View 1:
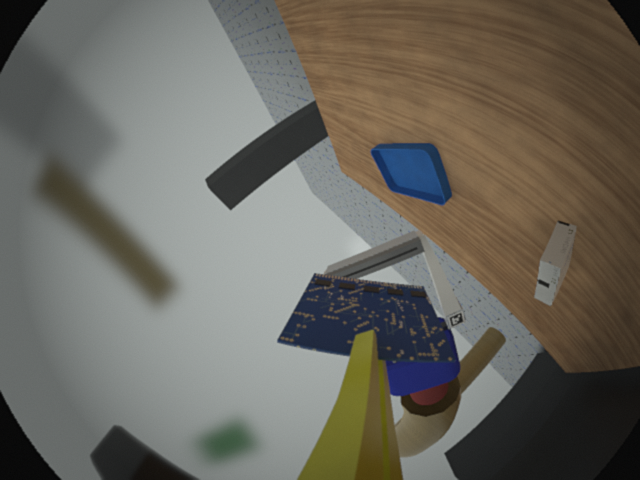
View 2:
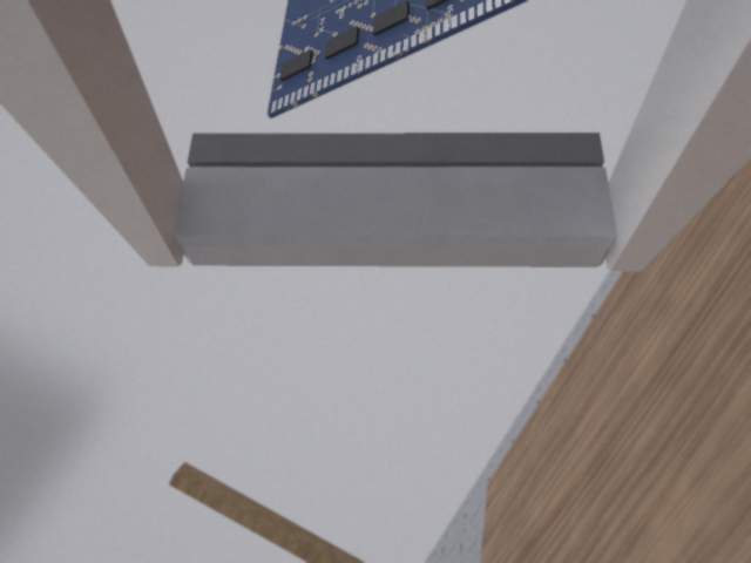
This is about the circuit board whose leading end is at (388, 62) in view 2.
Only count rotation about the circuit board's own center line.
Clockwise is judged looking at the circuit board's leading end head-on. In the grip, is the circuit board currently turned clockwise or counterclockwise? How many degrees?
Counterclockwise, 31°
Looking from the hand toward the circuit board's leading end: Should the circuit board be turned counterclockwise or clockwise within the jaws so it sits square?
Counterclockwise
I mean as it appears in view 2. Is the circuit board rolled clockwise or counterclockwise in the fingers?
Counterclockwise
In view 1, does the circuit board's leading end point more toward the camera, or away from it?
Away
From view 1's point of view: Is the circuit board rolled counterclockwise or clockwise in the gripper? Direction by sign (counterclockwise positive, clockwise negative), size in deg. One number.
-31
